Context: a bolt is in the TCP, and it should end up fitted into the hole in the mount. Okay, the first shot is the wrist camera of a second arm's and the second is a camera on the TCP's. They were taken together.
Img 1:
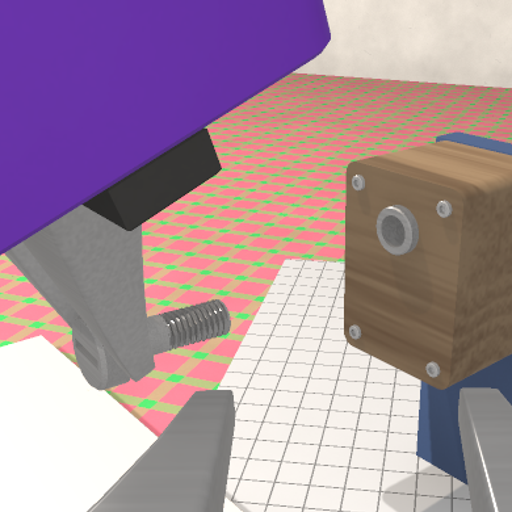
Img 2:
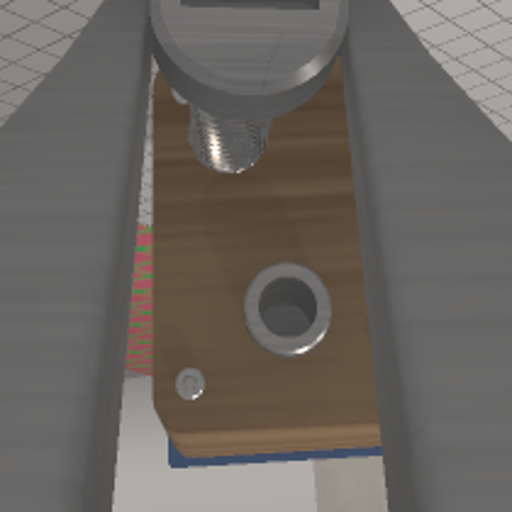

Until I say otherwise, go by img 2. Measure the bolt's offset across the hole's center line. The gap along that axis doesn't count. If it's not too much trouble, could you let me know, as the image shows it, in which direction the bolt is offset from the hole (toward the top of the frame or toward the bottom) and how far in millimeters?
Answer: Toward the top of the frame, 2.6 mm
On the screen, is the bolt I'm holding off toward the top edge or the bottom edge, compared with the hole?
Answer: top
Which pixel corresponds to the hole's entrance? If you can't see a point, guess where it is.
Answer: (287, 306)
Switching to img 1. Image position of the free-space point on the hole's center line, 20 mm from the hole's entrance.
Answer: (337, 249)
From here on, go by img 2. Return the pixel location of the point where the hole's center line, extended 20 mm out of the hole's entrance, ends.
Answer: (292, 270)
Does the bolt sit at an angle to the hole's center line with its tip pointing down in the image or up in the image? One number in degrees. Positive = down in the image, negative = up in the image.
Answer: -1
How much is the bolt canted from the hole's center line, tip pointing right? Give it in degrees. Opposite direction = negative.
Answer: -4
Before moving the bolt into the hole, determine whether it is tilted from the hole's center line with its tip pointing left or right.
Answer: Left
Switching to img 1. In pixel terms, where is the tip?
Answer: (221, 316)
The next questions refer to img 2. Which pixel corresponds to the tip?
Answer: (227, 136)
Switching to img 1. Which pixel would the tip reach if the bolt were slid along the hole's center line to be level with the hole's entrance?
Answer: (413, 250)
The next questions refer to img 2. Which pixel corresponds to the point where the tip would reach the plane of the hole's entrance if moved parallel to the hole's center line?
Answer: (235, 288)
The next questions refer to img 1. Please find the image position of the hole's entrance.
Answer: (392, 231)
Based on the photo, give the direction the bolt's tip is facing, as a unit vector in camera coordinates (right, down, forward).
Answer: [0.78, -0.23, 0.59]
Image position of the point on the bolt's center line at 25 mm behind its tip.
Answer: (110, 347)
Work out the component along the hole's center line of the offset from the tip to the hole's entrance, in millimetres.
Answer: 60.4 mm
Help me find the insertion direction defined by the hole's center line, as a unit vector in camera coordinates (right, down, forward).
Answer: [0.73, -0.28, 0.62]
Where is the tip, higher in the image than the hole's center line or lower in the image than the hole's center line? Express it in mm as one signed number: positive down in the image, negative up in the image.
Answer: 6.3
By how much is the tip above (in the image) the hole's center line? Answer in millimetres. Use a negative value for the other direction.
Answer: -6.3
